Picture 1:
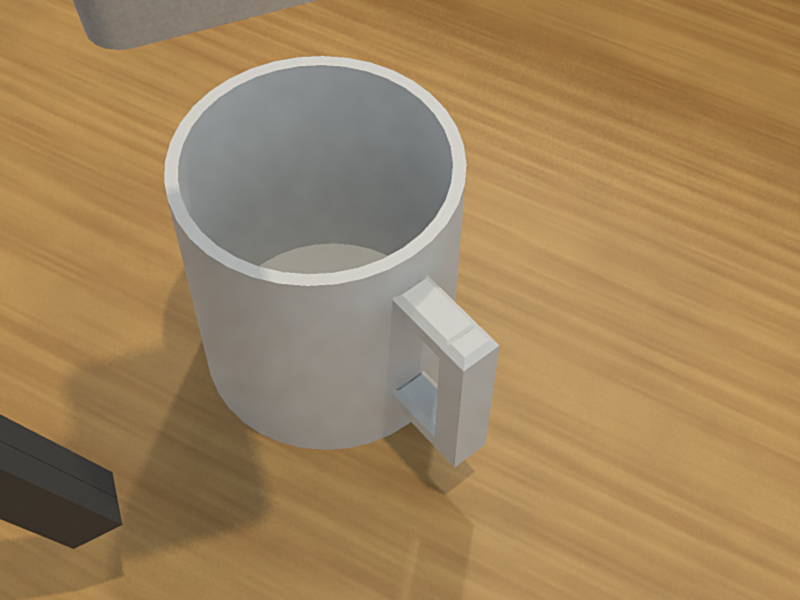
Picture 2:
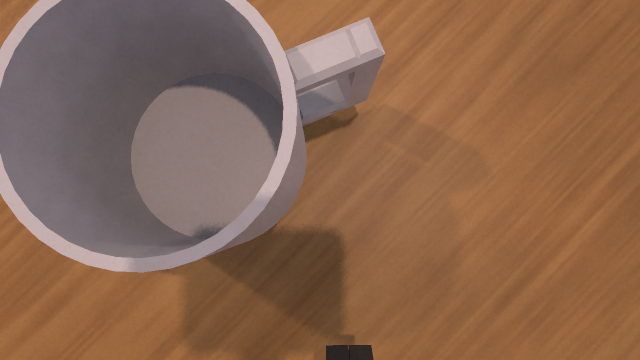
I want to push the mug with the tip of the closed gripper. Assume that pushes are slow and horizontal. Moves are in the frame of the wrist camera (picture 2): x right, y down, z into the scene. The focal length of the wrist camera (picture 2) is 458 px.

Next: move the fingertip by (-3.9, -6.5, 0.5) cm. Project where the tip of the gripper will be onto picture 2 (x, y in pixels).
(241, 177)

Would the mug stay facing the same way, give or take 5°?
Yes

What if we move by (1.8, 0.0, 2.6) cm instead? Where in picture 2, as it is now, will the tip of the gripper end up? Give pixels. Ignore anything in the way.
(386, 334)

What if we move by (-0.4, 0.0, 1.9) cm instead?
(335, 340)
